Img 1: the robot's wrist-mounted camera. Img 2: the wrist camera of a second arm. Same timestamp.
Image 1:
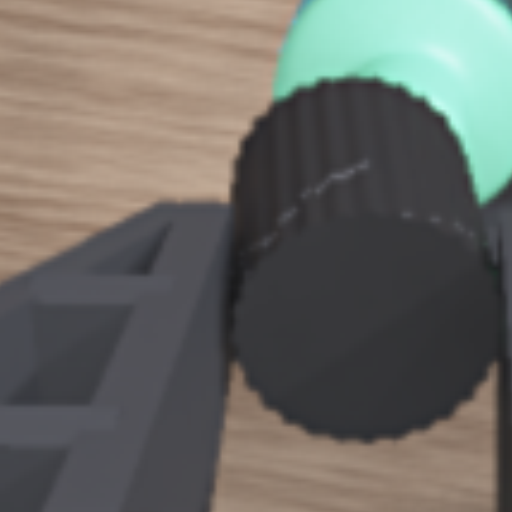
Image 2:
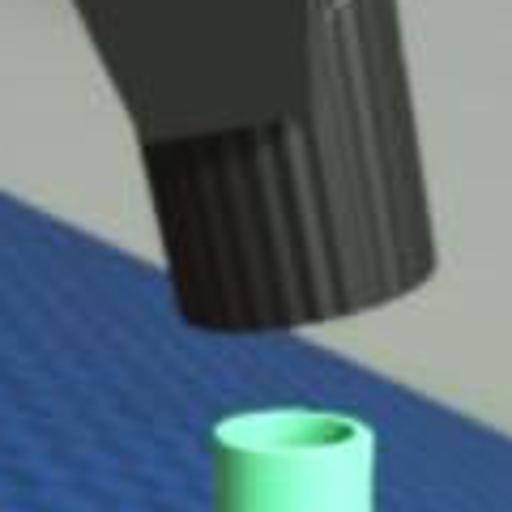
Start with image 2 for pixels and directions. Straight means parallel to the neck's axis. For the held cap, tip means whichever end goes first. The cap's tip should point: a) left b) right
a
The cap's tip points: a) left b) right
b
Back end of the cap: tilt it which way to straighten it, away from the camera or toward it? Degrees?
Away from the camera, 5°
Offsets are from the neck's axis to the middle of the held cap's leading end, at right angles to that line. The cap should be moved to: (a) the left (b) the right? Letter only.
a
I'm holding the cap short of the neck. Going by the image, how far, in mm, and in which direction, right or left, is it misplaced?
0.8 mm, right
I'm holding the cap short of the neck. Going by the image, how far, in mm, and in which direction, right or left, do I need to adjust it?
0.8 mm, left
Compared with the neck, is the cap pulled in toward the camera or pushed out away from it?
Pushed out
